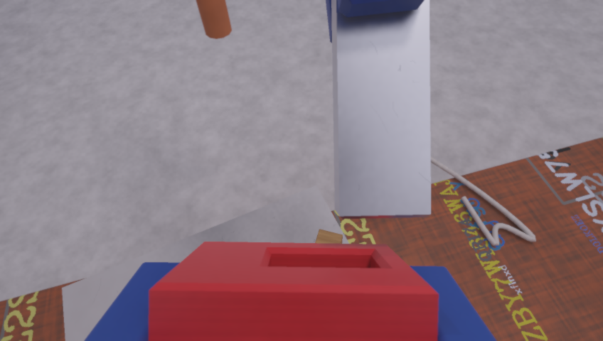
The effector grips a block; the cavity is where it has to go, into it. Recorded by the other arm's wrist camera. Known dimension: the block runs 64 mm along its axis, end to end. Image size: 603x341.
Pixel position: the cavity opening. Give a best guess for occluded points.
[323, 256]
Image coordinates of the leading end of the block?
[380, 215]
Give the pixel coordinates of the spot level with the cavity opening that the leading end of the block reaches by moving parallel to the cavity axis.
[379, 249]
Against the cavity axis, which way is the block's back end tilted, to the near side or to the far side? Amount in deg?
0°
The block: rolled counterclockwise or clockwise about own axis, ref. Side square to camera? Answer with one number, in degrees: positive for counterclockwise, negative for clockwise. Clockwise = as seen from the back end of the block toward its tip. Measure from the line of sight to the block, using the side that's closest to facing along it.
12
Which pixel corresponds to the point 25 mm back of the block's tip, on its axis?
[378, 119]
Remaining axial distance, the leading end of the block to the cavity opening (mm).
9.2 mm
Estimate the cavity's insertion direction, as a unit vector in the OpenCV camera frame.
[-0.02, 1.00, 0.03]
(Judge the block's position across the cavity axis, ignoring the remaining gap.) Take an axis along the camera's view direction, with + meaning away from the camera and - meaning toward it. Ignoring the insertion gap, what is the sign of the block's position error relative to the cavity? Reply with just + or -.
+
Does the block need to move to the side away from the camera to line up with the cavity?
No
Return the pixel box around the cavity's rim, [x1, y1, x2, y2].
[266, 248, 384, 266]
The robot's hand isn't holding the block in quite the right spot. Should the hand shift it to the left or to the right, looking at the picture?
It should shift it to the left.
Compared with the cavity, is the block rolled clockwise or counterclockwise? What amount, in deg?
0°
